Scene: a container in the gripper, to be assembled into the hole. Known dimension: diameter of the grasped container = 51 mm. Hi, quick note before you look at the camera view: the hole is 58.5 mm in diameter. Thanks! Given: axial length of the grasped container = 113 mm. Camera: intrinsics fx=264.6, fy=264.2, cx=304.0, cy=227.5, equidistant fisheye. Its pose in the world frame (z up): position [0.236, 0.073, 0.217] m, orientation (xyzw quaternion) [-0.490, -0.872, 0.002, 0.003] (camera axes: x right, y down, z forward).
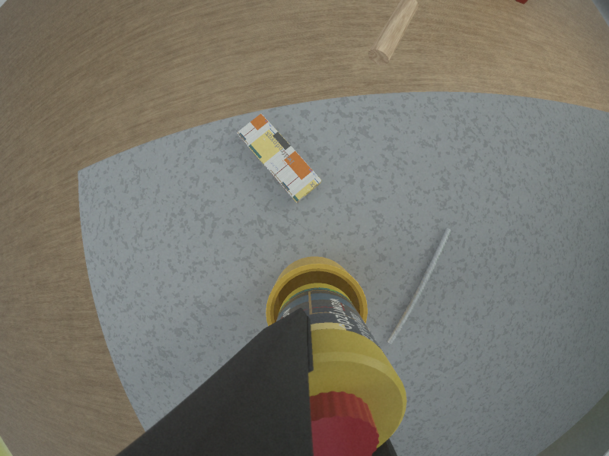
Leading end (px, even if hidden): (316, 319)
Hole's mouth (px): (317, 314)
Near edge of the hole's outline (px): (310, 272)
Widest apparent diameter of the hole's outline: 87 px
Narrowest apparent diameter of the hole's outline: 81 px
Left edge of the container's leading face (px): (282, 324)
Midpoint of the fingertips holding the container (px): (325, 377)
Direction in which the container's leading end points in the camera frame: [0.00, 0.00, 1.00]
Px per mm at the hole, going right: 1.5
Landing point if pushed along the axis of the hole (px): (316, 319)
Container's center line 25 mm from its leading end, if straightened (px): (319, 333)
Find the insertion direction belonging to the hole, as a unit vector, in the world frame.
[0.00, 0.00, -1.00]
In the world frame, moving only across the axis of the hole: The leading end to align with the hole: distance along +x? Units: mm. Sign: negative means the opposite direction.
-3
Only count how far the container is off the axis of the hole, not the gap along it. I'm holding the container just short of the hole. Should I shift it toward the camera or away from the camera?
I should shift it toward the camera.
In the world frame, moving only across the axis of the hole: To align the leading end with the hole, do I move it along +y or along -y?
-y
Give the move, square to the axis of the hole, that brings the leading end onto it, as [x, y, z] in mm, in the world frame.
[-3.0, -1.6, 0.0]
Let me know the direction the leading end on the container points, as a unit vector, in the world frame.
[-0.01, 0.00, -1.00]
